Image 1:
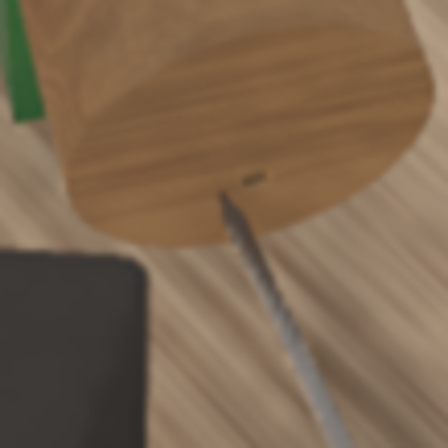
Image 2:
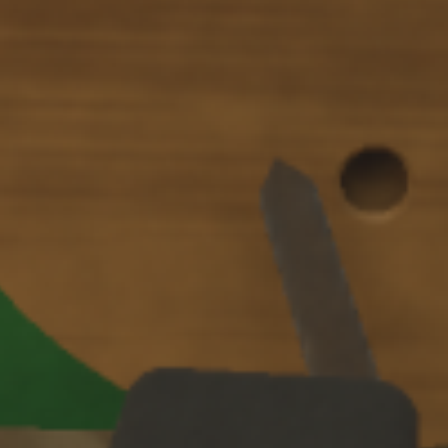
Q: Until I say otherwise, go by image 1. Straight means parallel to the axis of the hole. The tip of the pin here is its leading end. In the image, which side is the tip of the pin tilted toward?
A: Left
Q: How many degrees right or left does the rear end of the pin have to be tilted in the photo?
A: 8° left.
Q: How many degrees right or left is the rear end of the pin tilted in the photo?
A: 8° right.
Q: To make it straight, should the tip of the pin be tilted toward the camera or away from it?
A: The tip should be tilted 3° away from the camera.
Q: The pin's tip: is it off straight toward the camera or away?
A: Toward, by 3°.
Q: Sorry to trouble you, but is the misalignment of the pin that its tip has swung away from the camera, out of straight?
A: No
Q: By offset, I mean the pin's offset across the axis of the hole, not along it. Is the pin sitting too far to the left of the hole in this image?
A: Yes
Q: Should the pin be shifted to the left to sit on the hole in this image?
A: No
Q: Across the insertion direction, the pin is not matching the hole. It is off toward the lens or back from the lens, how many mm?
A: Toward the lens, 2.3 mm.
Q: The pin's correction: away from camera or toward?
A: Away from the camera.
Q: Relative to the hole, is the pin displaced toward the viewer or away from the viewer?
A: Toward the viewer
